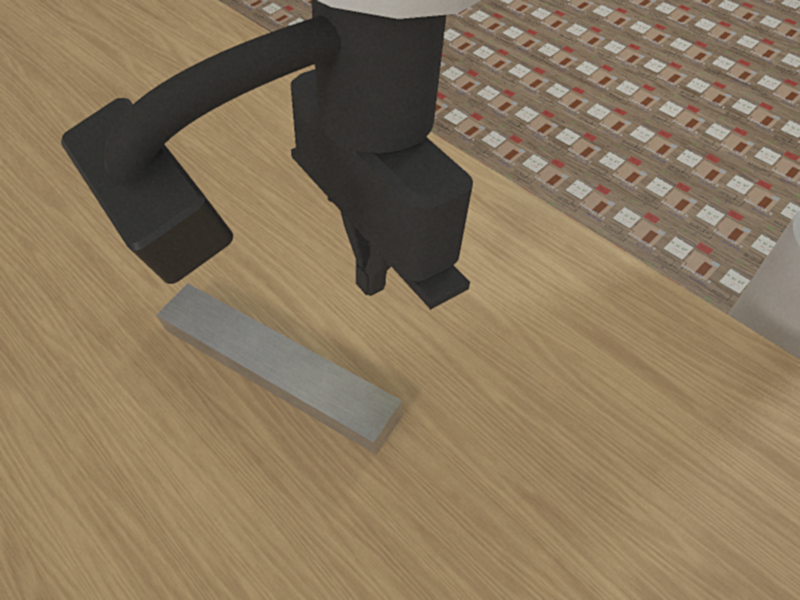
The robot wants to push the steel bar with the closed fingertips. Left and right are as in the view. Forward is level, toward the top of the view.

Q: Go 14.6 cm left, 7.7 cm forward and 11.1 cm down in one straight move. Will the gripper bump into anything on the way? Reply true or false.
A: true
